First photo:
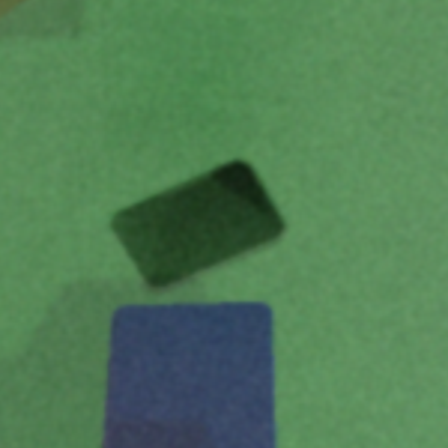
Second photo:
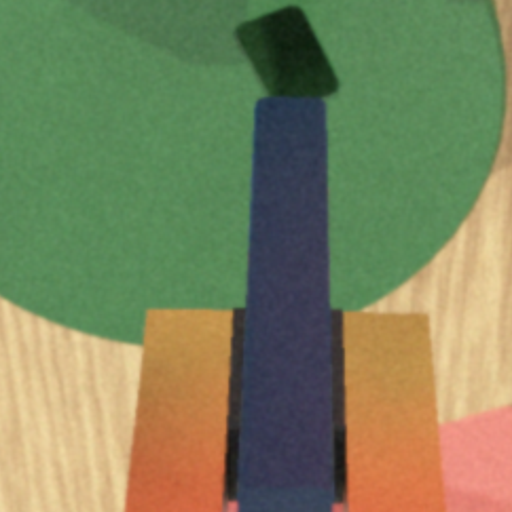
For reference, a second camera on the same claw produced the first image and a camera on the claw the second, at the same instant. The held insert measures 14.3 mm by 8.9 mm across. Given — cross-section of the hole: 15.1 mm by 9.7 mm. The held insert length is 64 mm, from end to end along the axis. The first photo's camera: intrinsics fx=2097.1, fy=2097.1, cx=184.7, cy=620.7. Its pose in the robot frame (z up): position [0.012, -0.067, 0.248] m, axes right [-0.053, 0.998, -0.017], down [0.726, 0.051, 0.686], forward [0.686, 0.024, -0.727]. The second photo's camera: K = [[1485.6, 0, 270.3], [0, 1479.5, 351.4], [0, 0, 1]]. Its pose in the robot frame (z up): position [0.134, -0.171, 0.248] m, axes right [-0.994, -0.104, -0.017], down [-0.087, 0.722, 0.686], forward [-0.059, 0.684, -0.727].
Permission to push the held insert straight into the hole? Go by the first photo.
No. Turn the held insert 25° anticlockwise, as seen from its rear end. Then push it straight in.
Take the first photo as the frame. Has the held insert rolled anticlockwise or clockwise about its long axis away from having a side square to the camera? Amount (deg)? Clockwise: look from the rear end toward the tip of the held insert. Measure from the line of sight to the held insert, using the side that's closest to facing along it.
anticlockwise, 4°
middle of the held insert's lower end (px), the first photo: (193, 344)
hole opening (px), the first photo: (196, 227)
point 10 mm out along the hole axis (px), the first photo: (195, 287)
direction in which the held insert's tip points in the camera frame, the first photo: [0.02, -0.69, 0.73]
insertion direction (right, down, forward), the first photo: [0.02, -0.69, 0.73]
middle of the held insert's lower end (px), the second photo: (290, 145)
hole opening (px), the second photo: (288, 61)
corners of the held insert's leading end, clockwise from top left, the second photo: (254, 97), (327, 97), (324, 191), (255, 190)
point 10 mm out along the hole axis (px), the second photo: (288, 102)
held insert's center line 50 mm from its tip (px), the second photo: (286, 433)
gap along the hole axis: 19.5 mm
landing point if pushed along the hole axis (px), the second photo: (291, 61)
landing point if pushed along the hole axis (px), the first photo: (196, 224)
